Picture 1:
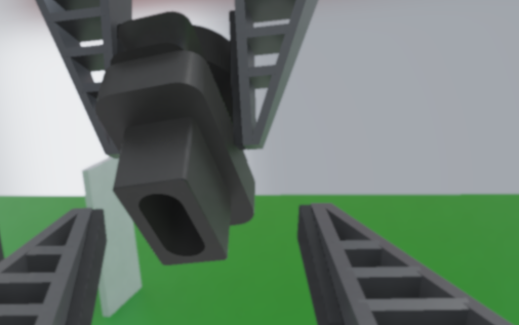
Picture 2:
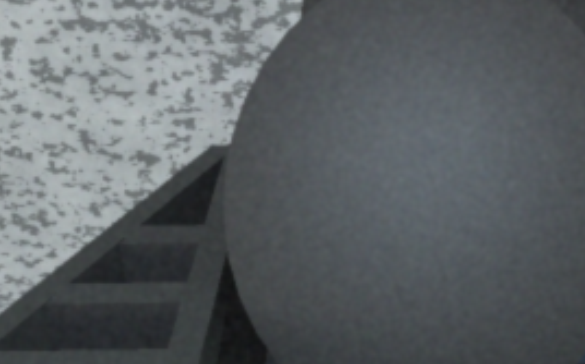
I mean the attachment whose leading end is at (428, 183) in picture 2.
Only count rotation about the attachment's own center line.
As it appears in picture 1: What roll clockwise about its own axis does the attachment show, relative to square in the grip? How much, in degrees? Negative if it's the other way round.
-7

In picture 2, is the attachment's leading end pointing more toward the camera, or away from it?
away

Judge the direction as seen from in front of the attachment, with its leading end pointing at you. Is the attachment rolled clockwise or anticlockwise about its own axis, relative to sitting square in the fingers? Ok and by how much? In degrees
7° anticlockwise

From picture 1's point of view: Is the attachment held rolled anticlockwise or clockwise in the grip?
anticlockwise

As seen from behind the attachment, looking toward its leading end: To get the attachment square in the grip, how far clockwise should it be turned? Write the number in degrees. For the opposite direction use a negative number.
-7
